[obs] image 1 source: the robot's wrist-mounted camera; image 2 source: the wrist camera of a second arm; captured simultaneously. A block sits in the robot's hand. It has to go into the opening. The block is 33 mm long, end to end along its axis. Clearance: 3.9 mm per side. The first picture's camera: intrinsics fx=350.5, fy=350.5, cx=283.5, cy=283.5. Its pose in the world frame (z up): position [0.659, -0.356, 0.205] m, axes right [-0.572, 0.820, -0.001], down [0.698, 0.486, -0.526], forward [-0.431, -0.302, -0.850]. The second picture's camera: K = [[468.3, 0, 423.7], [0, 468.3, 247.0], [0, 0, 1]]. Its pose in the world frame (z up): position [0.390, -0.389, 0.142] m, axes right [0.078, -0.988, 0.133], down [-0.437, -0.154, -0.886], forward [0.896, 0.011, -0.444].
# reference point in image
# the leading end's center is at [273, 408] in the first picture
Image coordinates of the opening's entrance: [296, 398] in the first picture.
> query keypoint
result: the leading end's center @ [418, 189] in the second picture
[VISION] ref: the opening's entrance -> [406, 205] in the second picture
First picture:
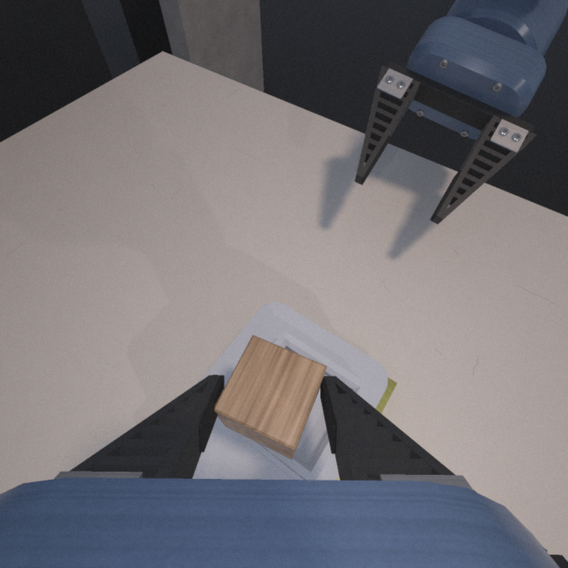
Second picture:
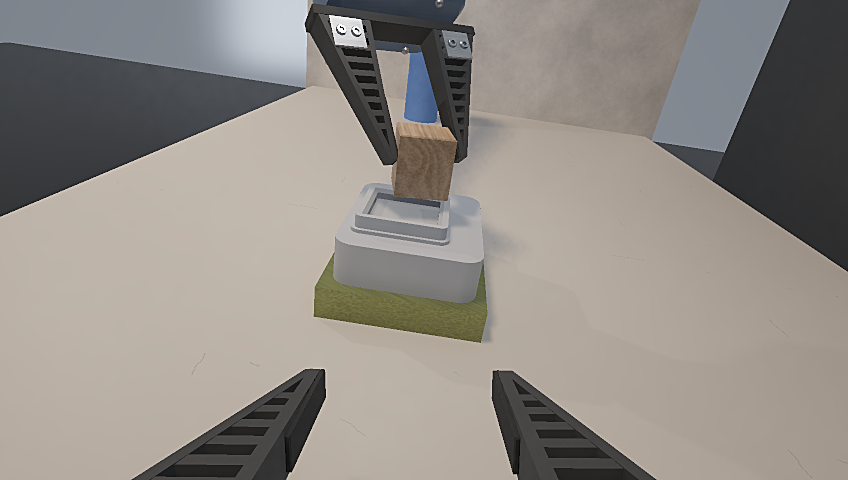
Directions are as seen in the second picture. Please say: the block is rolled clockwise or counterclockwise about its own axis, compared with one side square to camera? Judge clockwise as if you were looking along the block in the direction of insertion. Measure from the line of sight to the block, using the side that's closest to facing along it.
counterclockwise
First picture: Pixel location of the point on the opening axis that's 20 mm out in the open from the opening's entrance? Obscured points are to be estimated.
[298, 386]
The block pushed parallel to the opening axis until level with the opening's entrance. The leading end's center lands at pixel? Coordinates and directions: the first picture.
[274, 411]
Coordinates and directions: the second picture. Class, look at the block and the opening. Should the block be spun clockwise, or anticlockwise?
clockwise
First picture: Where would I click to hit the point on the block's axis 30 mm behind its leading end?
[271, 389]
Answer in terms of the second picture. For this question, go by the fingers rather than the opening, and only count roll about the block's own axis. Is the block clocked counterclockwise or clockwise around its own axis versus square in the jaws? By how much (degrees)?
clockwise, 24 deg
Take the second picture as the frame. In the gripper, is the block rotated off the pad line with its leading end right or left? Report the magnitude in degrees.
0 deg
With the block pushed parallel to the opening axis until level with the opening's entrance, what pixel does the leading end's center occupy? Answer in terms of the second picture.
[416, 200]
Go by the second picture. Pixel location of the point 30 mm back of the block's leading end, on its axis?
[425, 135]
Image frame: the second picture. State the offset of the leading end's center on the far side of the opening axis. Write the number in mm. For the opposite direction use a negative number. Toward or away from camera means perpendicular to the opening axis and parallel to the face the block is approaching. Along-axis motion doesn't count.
+9.7
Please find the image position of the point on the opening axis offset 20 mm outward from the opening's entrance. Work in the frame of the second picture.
[410, 169]
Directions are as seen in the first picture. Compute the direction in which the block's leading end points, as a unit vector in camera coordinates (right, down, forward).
[0.00, 0.52, 0.85]
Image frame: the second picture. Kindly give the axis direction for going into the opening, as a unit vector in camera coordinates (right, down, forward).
[-0.13, 0.89, 0.44]
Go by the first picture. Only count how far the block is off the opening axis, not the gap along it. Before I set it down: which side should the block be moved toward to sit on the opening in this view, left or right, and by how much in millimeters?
Right, 9.7 millimeters
